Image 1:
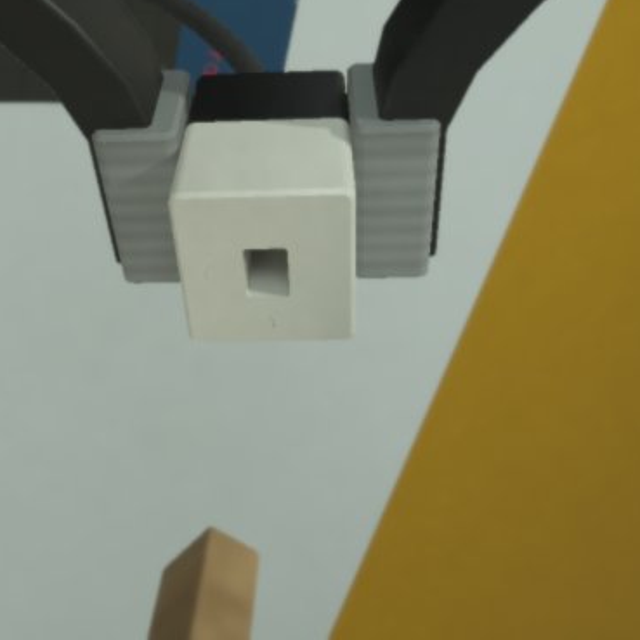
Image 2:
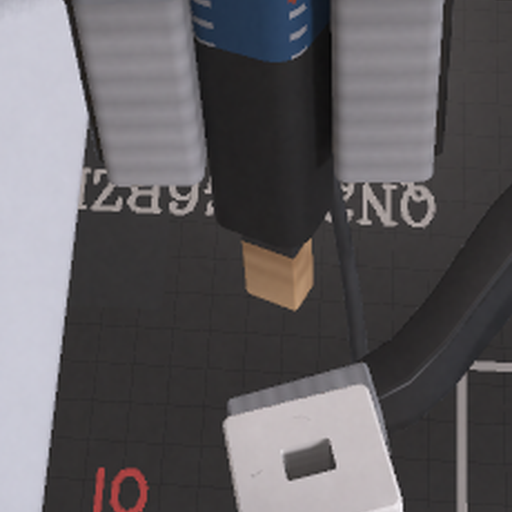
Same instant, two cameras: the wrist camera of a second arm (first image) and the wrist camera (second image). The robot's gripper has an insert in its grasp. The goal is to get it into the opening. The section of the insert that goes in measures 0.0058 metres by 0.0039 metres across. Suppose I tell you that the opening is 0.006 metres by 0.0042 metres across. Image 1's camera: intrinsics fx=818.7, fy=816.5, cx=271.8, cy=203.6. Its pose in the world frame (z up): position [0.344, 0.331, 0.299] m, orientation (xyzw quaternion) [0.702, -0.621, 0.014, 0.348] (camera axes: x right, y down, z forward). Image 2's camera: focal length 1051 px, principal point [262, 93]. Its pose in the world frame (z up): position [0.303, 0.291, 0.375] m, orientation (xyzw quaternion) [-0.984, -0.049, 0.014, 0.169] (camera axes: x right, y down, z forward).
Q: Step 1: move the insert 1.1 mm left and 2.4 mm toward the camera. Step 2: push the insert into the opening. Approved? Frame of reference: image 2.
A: No. Tilt the insert's rear end 5.8° left and 2.9° toward the camera, pivoting on its tip. Turn it 38.6° counterclockwise, as seen from its rear end. Then make that move, and push it straight in.
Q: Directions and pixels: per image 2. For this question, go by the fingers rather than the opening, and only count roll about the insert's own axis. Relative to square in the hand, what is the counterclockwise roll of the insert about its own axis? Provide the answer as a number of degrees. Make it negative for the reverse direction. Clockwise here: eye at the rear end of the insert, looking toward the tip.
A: -26.2
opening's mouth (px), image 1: [266, 273]
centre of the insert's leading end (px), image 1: [211, 560]
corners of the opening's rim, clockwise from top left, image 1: [242, 249], [287, 248], [290, 297], [246, 297]
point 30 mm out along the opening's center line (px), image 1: [249, 575]
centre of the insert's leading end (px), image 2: [280, 288]
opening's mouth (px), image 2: [308, 459]
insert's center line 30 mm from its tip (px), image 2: [264, 49]
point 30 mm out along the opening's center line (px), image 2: [273, 308]
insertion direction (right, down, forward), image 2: [0.15, 0.73, 0.67]
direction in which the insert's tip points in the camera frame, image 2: [0.05, 0.78, 0.62]
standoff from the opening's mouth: 29.6 mm
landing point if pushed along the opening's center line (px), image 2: [313, 438]
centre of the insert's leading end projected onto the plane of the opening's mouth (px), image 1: [240, 264]
